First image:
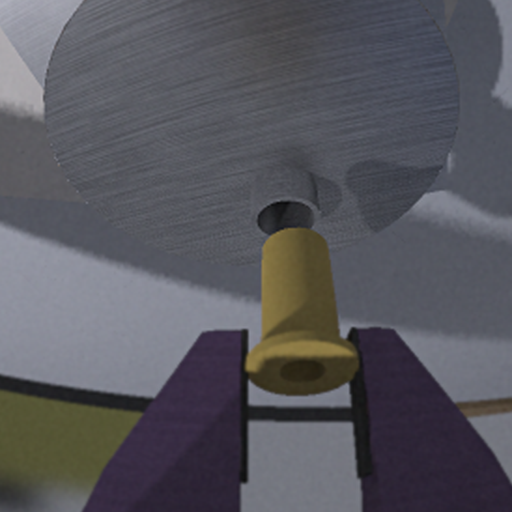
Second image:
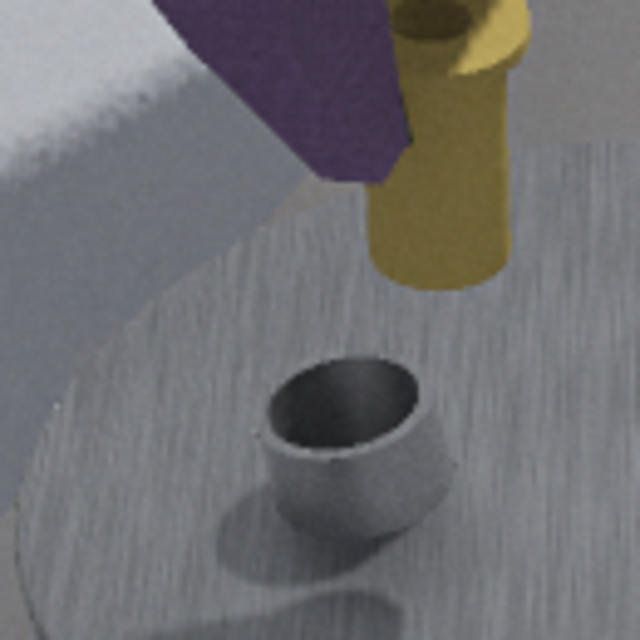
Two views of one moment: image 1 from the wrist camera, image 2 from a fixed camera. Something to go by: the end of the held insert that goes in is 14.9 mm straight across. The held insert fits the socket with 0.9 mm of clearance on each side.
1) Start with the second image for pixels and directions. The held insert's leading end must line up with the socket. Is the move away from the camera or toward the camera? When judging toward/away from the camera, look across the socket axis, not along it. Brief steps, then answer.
The second image: leading end at [439, 248], socket at [343, 402]
The first image: leading end at [295, 252], socket at [286, 220]
Let g be the gap along the axis, d the offset away from the second image's camera, and s the offset to the right in the second image
s ≈ 14.0 mm
In the second image it looks 13.6 mm out along the axis: 0.8 g + 0.59 d - 0.01 s = 13.6
In the first image it looks 1.6 mm across the axis (right is positive): -0.92 d - 0.39 s = 1.6
Solving: g = 22.8 mm, d = -7.7 mm
=> Away
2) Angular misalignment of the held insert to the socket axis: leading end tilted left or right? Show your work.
Leading end at [439, 248]
30 mm back along its center line: [430, 20]
If it were straight, that would be at [382, 18]
The difference has a component of 46.2 px right
At about 9.87 px/mm, that's 46.2 / 9.87 = 4.7 mm
Its back end leans asin(4.7 / 30) = 9° that way, so its leading end points left
=> Left
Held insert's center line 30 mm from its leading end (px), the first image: [302, 371]
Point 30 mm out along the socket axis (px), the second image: [284, 183]
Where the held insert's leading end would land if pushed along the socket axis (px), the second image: [481, 413]
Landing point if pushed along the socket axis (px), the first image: [289, 180]
